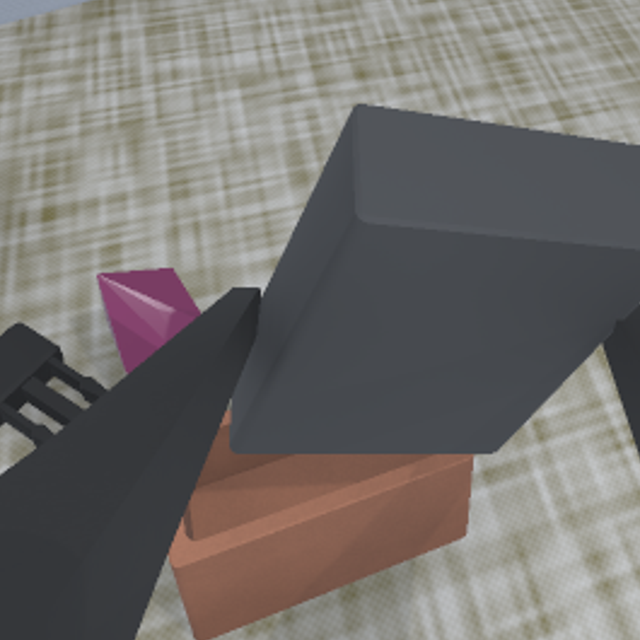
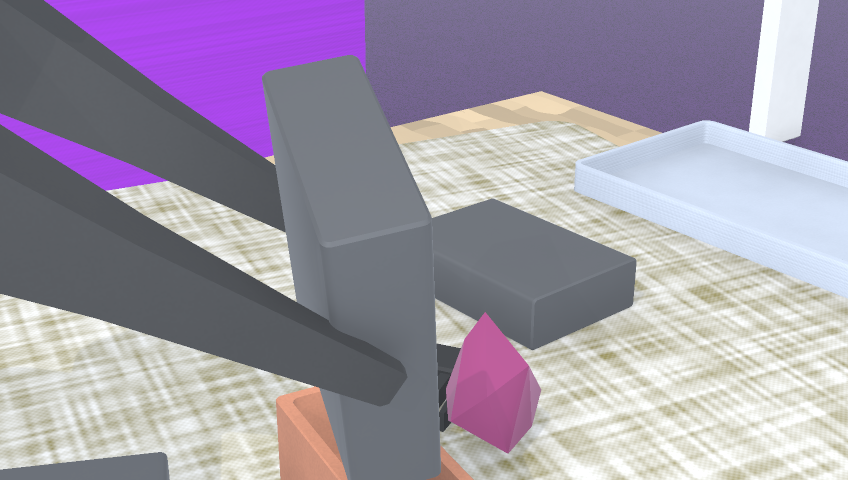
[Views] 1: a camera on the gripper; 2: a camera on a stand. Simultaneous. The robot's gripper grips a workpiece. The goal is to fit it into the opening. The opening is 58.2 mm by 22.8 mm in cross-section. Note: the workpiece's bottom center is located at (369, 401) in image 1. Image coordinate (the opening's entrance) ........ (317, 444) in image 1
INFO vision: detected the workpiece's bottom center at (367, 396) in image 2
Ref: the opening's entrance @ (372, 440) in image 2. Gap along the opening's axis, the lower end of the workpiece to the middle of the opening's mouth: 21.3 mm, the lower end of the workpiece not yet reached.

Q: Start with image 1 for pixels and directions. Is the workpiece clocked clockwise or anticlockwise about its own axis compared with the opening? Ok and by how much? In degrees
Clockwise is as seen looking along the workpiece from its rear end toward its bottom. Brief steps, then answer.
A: Across its bottom, its midline runs from (234, 399) to (490, 404)
Matched to the opening, that would run from (235, 427) to (484, 379)
So it's rolled about 12° clockwise
Answer: clockwise, 12°
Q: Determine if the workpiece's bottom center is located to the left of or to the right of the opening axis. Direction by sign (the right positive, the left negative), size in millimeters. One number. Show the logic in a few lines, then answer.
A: Bottom at (369, 401), opening at (317, 444)
Gap along the axis ≈ 21.3 mm
Pushed straight in, it lands at (371, 454)
Its miss has a component of 54.0 px to the right
Scale that way ≈ 4.62 px/mm
Offset = 54.0 / 4.62 = 11.7 mm
Answer: 11.7
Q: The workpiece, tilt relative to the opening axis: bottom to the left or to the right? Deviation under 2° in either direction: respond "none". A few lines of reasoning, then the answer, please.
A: Bottom at (369, 401)
50 mm back along its center line: (456, 279)
If it were straight, that would be at (364, 248)
The difference has a component of 88.8 px to the right
At about 5.67 px/mm, that's 88.8 / 5.67 = 15.7 mm
Its rear end leans asin(15.7 / 50) = 18° that way, so its bottom points to the left
Answer: left
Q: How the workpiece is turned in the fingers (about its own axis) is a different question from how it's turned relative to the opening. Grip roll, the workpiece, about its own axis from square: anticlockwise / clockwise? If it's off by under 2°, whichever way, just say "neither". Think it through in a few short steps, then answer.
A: Across its bottom, its midline runs from (234, 399) to (490, 404)
Square in the fingers, that would run from (236, 381) to (491, 420)
So it's rolled about 7° anticlockwise
Answer: anticlockwise
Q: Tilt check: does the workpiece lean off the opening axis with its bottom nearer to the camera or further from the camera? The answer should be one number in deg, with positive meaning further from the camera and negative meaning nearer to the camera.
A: 8
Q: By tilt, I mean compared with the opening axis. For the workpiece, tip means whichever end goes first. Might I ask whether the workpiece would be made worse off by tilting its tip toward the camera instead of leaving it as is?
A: No
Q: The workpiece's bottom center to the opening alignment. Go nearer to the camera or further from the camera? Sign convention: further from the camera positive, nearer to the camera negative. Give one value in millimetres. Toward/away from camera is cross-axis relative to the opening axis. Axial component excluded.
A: 4.4
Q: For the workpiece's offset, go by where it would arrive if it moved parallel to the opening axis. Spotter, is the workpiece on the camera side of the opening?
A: Yes
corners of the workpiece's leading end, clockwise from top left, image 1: (237, 350), (484, 360), (496, 451), (231, 452)
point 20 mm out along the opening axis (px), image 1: (312, 395)
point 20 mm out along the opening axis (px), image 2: (371, 374)
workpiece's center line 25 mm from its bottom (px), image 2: (360, 328)
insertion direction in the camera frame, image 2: [0.00, 0.91, 0.41]
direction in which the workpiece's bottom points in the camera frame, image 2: [0.03, 0.72, 0.69]
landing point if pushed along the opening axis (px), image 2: (368, 468)
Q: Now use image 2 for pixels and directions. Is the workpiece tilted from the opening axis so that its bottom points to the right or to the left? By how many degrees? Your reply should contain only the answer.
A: right, 3°
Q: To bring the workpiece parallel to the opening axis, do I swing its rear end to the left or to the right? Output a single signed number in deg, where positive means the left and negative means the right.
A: -3
